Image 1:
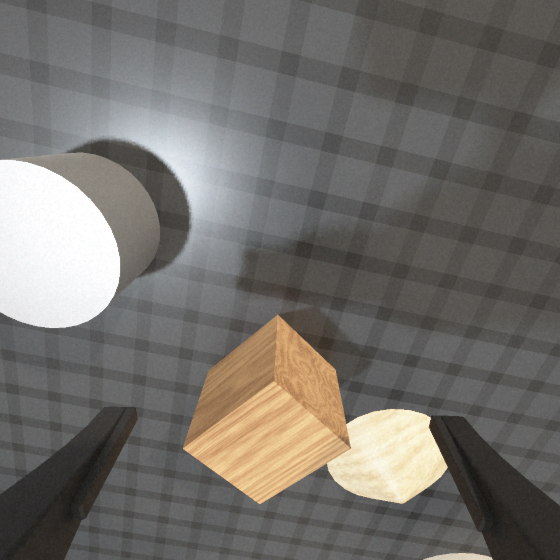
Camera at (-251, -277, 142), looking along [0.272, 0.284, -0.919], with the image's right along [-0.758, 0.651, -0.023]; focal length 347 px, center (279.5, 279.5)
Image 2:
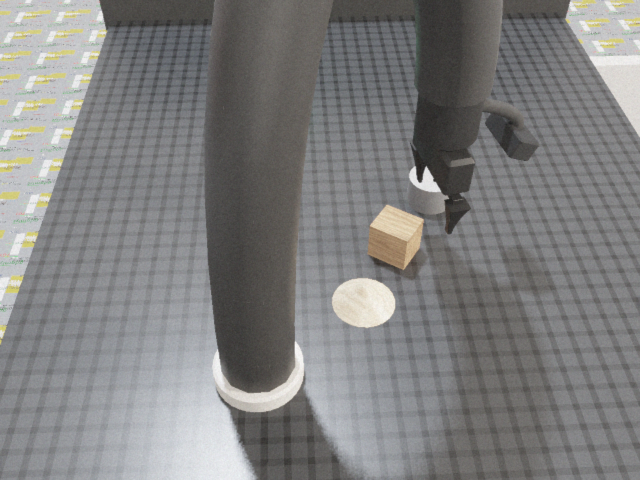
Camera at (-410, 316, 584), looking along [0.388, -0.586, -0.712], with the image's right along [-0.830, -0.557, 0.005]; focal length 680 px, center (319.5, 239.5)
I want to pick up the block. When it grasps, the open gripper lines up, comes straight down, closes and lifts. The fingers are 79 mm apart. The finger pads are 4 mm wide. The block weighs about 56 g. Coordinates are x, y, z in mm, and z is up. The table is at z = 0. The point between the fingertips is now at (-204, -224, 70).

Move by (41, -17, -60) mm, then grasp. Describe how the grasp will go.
A finger hits the block on the way in.
